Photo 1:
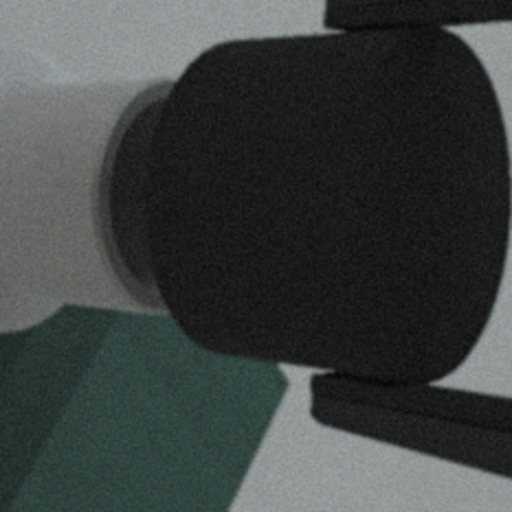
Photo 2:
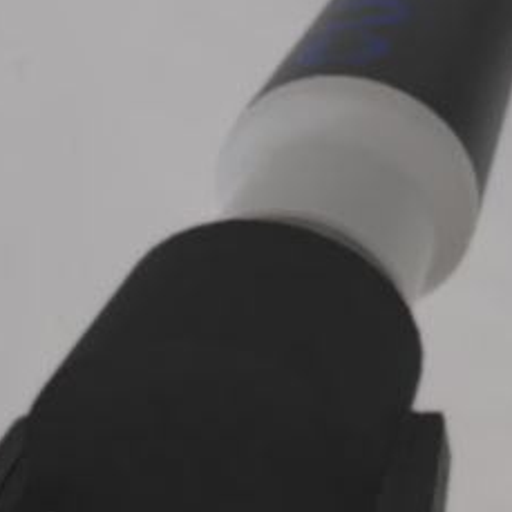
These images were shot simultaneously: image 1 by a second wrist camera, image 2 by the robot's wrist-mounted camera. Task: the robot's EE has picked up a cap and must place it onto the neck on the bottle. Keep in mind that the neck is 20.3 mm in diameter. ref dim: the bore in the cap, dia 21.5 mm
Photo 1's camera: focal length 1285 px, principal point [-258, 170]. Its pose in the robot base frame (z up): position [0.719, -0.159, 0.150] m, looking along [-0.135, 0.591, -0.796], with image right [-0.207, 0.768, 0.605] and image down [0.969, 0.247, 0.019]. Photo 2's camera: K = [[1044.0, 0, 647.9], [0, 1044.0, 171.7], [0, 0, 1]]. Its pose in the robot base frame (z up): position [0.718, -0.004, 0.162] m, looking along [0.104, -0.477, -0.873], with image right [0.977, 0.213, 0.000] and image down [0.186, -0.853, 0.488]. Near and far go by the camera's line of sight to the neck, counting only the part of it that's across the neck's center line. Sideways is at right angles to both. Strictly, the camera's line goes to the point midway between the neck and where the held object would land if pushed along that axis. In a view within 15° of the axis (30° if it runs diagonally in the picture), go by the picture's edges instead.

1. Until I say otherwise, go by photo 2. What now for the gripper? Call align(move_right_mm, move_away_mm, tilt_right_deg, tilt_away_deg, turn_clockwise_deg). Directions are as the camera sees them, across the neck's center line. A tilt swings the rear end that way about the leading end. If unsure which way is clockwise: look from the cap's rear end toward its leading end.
align(0.2, 0.3, 0, 0, 0)
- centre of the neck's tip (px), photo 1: [170, 195]
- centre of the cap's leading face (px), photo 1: [236, 197]
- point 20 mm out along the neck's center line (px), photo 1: [412, 205]
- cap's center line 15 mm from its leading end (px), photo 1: [427, 205]
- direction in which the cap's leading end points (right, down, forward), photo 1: [-0.61, -0.02, 0.80]
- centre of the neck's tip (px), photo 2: [295, 307]
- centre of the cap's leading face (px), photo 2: [273, 344]
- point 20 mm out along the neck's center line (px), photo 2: [215, 469]
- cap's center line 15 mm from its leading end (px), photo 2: [209, 474]
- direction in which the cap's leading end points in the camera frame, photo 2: [0.00, -0.49, 0.87]
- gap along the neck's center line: 5.9 mm
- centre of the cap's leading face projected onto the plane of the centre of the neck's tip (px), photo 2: [293, 303]
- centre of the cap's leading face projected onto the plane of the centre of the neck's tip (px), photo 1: [173, 195]
